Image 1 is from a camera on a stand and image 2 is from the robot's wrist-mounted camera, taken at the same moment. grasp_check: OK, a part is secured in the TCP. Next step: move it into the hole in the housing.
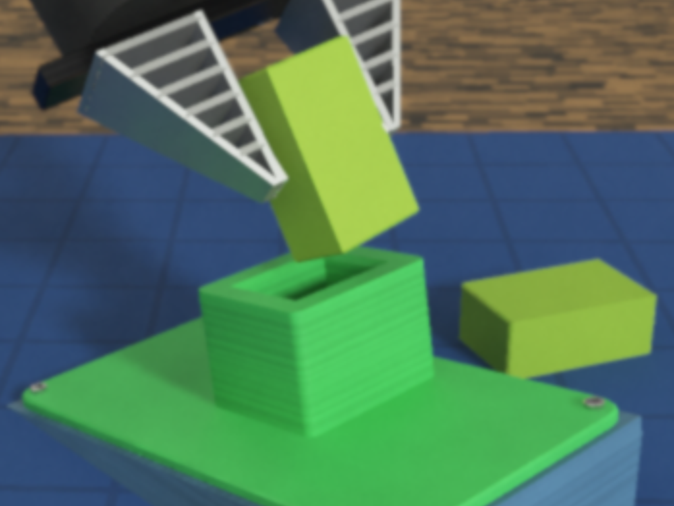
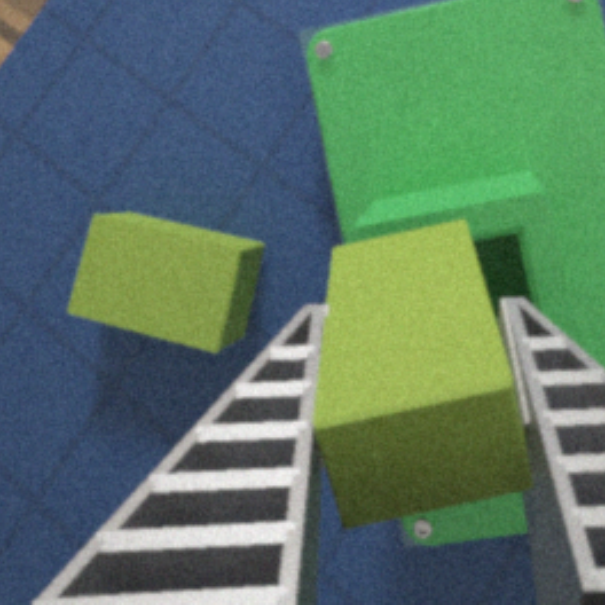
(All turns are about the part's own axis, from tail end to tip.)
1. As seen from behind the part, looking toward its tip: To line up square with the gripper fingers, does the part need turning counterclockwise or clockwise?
Clockwise

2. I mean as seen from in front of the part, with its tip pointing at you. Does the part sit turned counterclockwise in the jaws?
No

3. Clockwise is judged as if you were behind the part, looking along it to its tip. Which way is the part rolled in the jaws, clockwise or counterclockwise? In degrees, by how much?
Counterclockwise, 12°

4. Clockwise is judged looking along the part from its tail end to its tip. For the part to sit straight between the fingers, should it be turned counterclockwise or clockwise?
Clockwise
